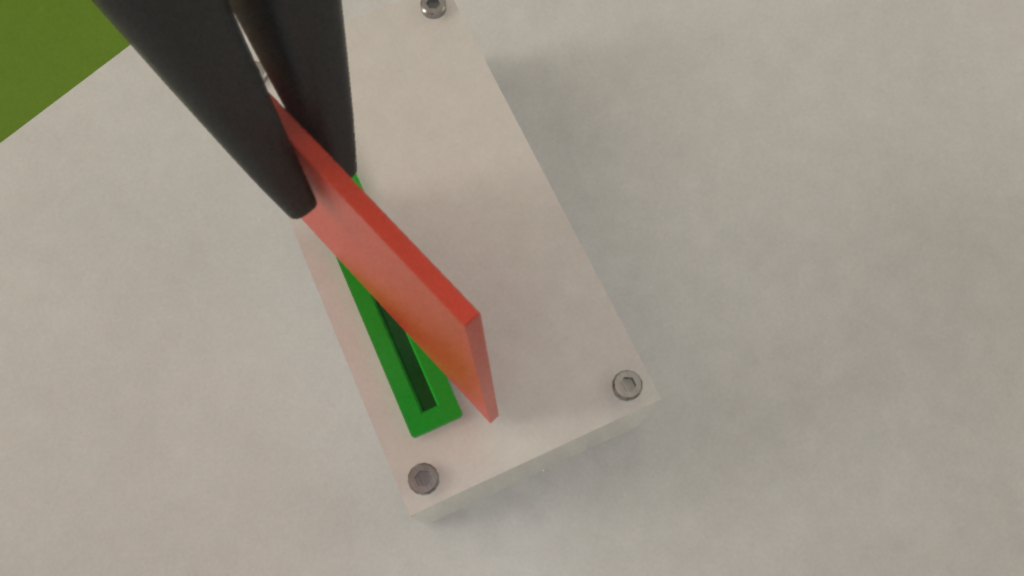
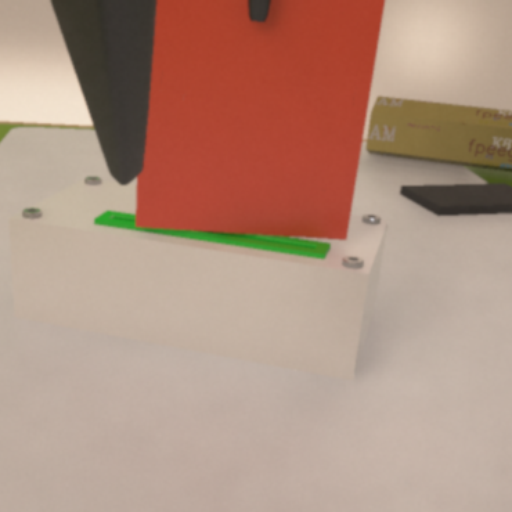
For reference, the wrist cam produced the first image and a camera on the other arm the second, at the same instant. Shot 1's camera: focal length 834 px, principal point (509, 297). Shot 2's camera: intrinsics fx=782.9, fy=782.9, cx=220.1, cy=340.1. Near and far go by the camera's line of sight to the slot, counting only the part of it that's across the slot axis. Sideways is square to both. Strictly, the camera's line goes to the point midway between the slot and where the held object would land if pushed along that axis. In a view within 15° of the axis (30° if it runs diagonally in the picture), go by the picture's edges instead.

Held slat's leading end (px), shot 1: (390, 307)
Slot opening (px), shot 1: (370, 271)
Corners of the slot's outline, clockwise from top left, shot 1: (310, 150), (323, 144), (437, 405), (422, 411)
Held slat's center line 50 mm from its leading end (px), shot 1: (344, 224)
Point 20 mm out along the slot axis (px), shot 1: (354, 236)
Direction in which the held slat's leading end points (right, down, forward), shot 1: [0.01, 0.28, 0.96]
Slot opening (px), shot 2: (210, 231)
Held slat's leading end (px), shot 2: (241, 232)
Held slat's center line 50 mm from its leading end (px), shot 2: (257, 66)
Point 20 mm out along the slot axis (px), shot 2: (213, 168)
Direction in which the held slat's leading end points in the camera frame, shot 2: [-0.08, 0.88, 0.47]
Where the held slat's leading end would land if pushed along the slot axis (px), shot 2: (241, 234)
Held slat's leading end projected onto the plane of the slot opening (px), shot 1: (391, 308)

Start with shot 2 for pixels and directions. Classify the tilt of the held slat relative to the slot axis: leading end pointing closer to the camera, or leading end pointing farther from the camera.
Farther

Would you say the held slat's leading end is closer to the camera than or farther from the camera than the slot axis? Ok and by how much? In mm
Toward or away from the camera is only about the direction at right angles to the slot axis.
Closer, 1.7 mm

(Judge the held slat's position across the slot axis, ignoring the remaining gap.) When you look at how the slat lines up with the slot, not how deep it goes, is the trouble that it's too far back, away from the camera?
No

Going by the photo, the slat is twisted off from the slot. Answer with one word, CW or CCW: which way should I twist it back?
CW

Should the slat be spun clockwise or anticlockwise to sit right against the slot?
clockwise

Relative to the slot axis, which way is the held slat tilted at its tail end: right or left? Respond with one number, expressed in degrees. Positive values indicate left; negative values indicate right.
-1

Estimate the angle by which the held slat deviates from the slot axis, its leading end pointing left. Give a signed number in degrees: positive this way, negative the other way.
+1
